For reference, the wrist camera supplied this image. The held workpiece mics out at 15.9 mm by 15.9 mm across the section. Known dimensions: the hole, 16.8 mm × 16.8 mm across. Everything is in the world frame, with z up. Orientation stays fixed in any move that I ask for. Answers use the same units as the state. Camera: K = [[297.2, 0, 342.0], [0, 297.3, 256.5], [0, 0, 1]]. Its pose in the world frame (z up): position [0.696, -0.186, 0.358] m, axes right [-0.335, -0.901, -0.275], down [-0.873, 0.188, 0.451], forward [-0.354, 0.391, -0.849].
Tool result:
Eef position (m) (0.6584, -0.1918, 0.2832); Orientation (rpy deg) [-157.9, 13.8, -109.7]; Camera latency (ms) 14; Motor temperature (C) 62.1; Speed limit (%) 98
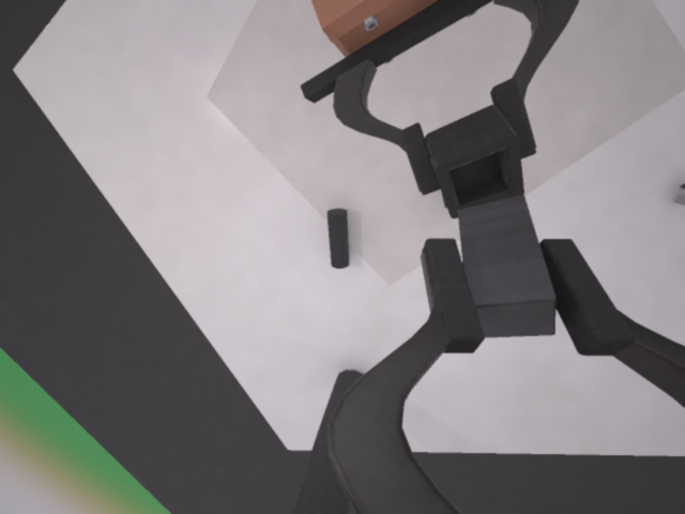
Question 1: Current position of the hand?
(0.6584, -0.1918, 0.2832)
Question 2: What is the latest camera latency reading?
14 ms
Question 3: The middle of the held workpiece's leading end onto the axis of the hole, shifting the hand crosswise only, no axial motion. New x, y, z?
(0.6538, -0.1941, 0.2809)
